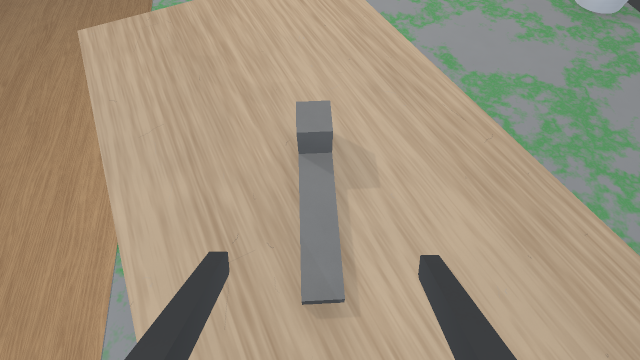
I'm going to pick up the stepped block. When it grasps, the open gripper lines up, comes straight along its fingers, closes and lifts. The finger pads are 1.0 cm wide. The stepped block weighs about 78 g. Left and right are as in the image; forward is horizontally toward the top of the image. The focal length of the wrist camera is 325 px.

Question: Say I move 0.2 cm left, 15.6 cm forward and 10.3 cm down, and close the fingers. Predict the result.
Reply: It's held firmly, and lifts cleanly.
